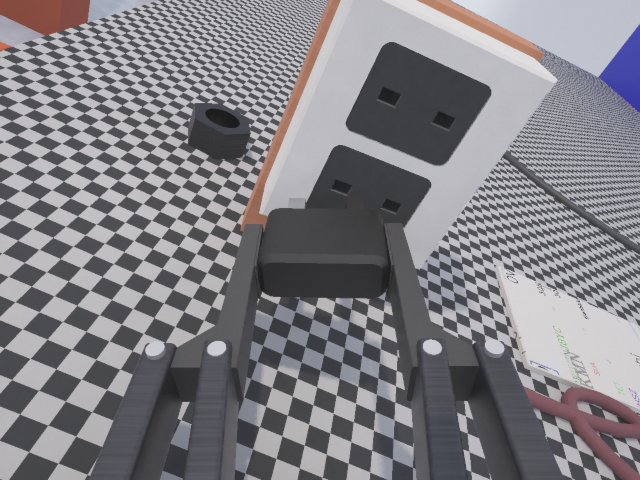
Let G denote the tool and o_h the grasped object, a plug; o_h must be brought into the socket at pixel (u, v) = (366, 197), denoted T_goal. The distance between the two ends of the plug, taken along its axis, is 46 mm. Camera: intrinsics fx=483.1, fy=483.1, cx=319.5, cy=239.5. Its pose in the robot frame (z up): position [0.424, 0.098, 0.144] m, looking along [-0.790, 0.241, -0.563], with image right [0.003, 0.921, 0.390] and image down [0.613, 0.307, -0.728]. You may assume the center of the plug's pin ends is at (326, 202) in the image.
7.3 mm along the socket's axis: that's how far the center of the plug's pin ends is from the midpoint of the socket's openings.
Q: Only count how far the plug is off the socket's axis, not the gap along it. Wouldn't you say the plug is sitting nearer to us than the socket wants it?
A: Yes
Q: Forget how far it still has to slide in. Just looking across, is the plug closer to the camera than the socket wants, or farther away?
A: closer
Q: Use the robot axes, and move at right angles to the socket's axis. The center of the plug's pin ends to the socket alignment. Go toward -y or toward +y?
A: +y
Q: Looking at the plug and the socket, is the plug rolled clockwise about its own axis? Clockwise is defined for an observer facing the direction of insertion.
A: no
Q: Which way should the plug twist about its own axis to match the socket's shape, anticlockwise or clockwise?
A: clockwise
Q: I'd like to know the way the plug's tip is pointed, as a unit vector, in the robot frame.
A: [-1.00, 0.05, -0.01]
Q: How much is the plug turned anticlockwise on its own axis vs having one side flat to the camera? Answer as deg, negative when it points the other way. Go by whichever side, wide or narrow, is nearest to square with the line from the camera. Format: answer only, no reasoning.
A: 3
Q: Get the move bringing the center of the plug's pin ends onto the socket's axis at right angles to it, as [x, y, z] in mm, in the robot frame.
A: [0.3, 15.7, 4.2]
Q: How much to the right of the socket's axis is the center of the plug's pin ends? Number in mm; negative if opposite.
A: -15.9
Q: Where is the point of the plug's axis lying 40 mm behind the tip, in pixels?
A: (323, 268)
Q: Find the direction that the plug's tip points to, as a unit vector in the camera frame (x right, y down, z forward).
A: [0.04, -0.59, 0.81]
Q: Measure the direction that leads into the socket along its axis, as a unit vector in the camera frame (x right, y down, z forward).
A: [0.02, -0.61, 0.80]
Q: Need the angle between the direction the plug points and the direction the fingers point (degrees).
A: 3 deg
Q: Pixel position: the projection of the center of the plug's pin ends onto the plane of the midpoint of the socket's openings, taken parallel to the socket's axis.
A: (326, 191)
